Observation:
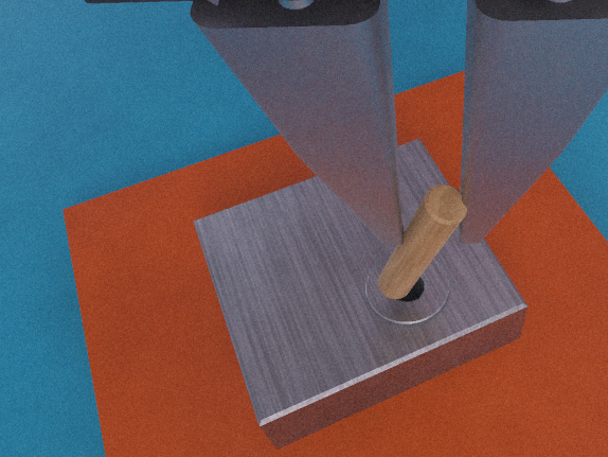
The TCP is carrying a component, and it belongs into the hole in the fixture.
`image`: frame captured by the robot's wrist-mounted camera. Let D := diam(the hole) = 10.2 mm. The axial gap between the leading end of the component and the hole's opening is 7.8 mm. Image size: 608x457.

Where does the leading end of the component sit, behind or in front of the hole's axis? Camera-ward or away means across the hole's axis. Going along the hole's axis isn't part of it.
in front
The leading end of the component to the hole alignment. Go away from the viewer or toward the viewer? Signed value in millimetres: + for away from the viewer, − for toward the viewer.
3.7
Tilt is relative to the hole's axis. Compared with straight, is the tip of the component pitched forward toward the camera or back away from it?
The tip is pitched back away from the camera.
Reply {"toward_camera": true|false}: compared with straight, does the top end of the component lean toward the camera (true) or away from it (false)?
{"toward_camera": true}
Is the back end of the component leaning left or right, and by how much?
Right, 15°
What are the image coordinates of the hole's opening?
(407, 285)
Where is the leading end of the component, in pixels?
(394, 284)
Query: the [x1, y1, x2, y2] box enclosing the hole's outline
[390, 270, 424, 300]
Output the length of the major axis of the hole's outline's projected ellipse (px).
34
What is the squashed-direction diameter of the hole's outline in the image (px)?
29
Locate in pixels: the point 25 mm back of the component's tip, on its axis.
(415, 250)
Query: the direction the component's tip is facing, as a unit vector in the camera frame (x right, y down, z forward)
[-0.25, 0.40, 0.88]
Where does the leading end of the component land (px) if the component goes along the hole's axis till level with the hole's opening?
(395, 297)
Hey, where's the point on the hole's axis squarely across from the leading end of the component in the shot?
(406, 271)
